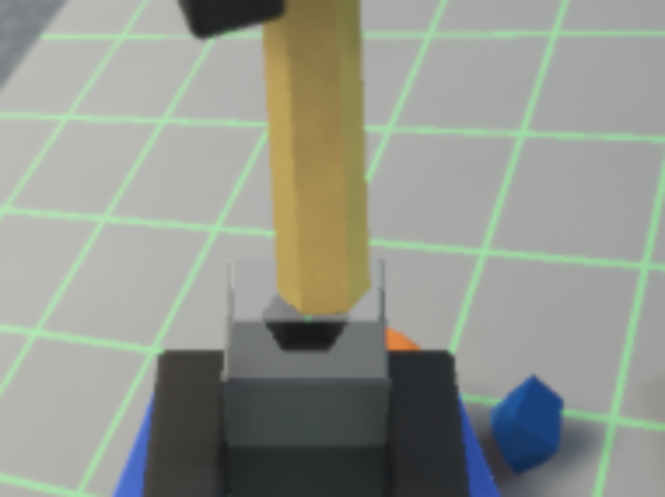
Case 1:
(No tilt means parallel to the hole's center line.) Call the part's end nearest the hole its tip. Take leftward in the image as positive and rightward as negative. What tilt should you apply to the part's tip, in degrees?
3°

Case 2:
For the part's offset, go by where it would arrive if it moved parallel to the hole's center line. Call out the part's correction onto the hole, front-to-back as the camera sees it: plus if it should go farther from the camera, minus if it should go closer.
+5 mm

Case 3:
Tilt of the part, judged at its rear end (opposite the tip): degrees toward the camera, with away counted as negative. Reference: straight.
-22°

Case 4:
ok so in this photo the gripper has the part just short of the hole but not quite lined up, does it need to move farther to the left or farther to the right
farther to the left

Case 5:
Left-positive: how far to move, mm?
2 mm
